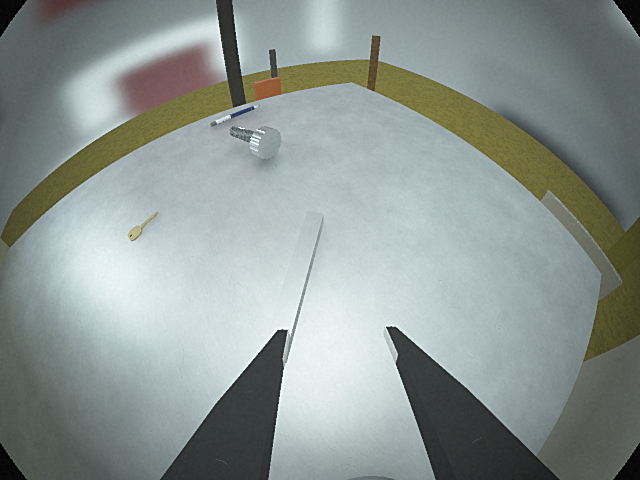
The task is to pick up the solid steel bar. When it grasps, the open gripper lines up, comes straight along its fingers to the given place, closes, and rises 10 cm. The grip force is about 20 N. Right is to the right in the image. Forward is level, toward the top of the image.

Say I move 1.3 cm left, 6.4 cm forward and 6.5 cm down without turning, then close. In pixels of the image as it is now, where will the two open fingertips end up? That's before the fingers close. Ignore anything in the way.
(287, 280) and (343, 280)

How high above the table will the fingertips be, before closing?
0.8 cm

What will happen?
A finger hits the solid steel bar on the way in.
